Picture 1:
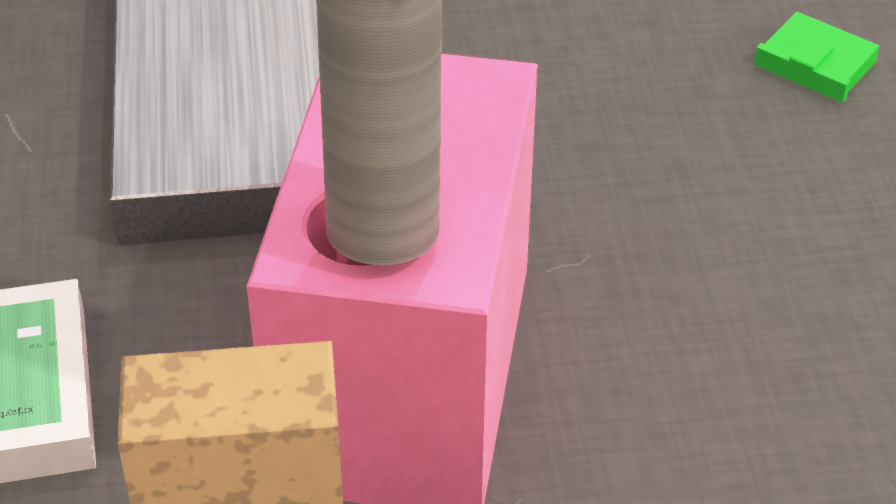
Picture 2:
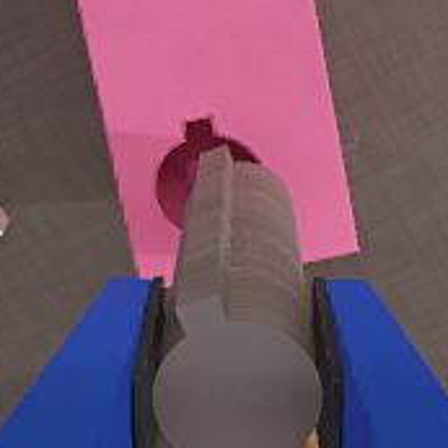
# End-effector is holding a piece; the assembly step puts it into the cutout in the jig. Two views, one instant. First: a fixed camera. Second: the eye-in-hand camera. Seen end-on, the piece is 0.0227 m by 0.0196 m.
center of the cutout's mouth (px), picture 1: (362, 222)
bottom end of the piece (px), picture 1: (383, 228)
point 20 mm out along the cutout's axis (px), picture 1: (358, 136)
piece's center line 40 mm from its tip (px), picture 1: (379, 31)
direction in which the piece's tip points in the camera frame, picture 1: [-0.01, 0.77, 0.64]
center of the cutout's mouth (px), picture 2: (209, 189)
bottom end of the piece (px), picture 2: (239, 213)
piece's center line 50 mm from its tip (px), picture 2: (238, 302)
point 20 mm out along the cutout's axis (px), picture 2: (209, 226)
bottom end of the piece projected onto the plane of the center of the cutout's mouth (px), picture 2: (239, 207)
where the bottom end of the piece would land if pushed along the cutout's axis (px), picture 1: (383, 243)
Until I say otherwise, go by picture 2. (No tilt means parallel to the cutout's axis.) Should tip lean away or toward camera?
toward
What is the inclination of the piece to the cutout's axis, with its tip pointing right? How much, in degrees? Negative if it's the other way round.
+1.1
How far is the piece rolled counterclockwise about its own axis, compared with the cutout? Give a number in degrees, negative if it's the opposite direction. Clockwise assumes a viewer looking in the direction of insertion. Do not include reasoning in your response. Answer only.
+10.7
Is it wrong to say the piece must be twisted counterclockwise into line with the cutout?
Yes
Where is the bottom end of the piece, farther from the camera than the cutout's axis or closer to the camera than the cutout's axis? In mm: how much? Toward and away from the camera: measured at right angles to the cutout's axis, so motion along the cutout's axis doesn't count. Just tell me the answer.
farther, 4 mm
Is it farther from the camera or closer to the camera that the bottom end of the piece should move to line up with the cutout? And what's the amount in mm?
closer, 4 mm
